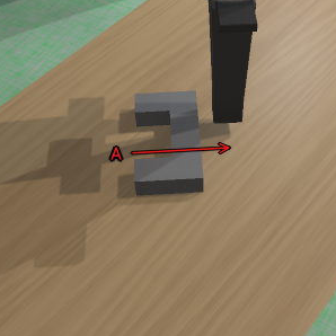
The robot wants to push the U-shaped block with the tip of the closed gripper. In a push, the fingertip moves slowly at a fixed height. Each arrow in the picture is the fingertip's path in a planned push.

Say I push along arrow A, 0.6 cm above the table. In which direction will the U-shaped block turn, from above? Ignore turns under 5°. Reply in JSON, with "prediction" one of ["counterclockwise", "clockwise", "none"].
{"prediction": "counterclockwise"}
